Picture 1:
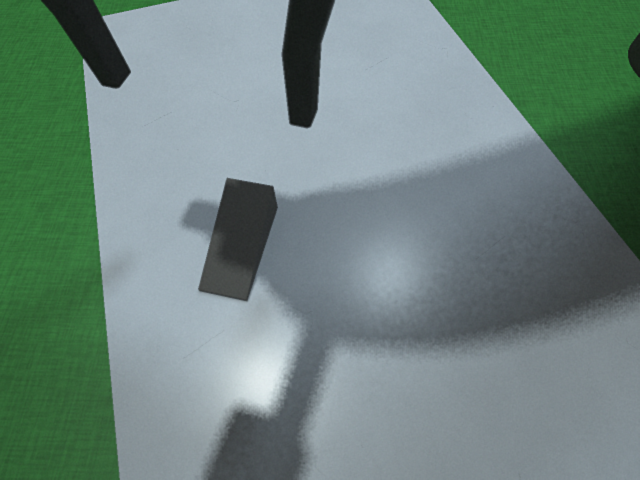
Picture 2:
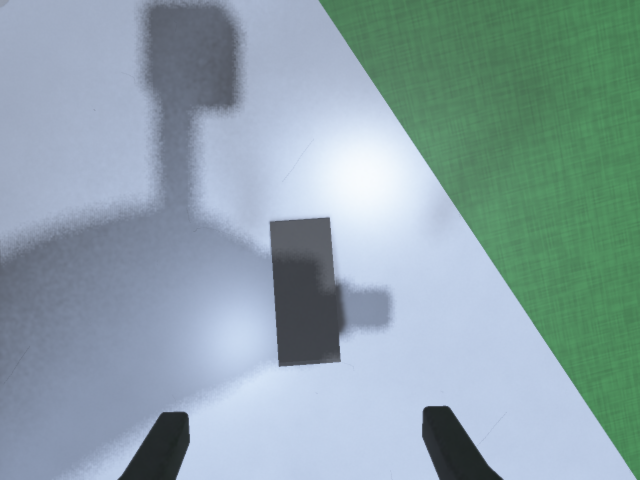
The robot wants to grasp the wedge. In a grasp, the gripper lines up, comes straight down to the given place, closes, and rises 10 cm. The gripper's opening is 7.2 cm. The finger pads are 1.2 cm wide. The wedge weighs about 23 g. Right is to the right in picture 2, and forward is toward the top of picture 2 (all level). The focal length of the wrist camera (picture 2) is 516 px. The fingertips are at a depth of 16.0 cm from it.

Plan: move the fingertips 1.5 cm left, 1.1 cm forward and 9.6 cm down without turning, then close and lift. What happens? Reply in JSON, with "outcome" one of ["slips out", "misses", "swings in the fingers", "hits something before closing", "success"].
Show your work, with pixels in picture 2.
Open fingertips: (199, 299) and (347, 297)
Their height above the table: 0.5 cm
Way in: clear.
The fingers overlap it by 1.2 cm from their tips.
Width at the pads: 2.8 cm
Once gripped, the pads press on it head-on.
Weight: about 23 g
Center of mass: (306, 304), 0.3 cm horizontally from the middle of where it's gripped
The pads can hold that.
Answer: {"outcome": "success"}

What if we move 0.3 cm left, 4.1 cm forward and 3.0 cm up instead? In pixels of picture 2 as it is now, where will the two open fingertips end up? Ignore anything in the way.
(140, 341) and (445, 335)

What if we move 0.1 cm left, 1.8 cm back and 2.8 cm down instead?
(204, 431) and (399, 426)

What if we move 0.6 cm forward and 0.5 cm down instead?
(191, 403) and (419, 398)

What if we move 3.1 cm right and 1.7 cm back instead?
(290, 474) and (515, 469)

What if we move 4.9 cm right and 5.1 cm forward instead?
(351, 267) and (594, 264)

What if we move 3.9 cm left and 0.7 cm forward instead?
(57, 408) and (296, 403)
